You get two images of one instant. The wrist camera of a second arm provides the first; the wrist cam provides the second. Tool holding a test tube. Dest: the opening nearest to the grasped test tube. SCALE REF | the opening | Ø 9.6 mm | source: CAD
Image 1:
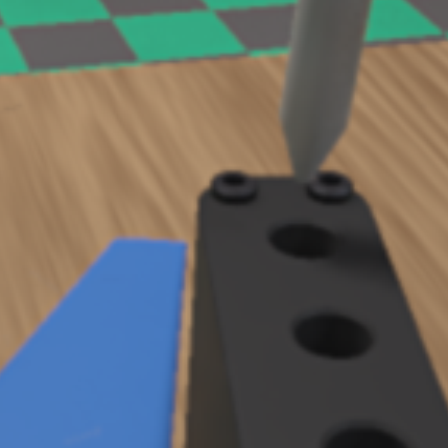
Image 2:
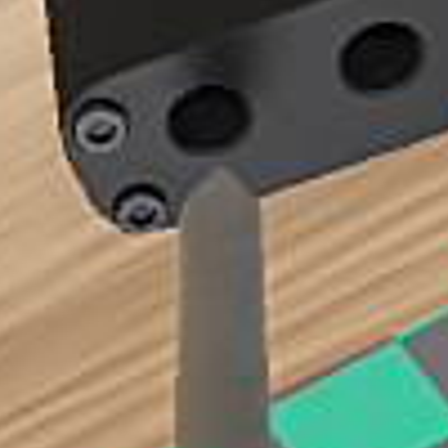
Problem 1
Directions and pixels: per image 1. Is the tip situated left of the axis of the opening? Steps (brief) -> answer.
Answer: Tip at (302,180), opening at (305,237)
Gap along the axis ≈ 8.6 mm
Pushed straight in, it lands at (296,236)
Its miss has a component of 9.2 px left
Scale that way ≈ 7.38 px/mm
Offset = 9.2 / 7.38 = 1.2 mm
Answer: yes
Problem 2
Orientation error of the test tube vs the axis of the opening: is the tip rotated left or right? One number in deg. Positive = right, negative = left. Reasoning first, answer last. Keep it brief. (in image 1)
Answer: Tip at (302,180)
20 mm back along its center line: (329,27)
If it were straight, that would be at (319,33)
The difference has a component of 9.6 px right
At about 8.2 px/mm, that's 9.6 / 8.2 = 1.2 mm
Its back end leans asin(1.2 / 20) = 3° that way, so its tip points left
Answer: -3
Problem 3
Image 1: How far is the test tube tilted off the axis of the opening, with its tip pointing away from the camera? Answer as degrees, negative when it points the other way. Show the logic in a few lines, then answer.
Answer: If it were straight, the test tube would be seen about 61° from end-on
It's seen about 69° from end-on
Its back end leans 69 - 61 = 8° away from the camera, so its tip points toward the camera
Answer: -8
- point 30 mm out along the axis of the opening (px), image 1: (331,23)
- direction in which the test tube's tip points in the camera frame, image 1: [-0.12, 0.86, 0.50]
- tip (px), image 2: (220,174)
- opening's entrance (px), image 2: (209,121)
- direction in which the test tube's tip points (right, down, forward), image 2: [0.00, -0.61, 0.79]
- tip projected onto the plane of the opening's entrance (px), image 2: (209,130)
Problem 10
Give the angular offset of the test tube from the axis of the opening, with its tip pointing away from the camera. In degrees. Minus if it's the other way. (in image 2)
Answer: 4
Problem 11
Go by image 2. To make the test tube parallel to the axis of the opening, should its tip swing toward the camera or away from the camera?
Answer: toward
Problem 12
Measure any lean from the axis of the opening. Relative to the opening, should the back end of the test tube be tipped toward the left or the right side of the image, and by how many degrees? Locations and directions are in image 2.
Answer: Toward the right side, 8 degrees
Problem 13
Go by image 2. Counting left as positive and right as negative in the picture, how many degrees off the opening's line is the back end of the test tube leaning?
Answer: 8°
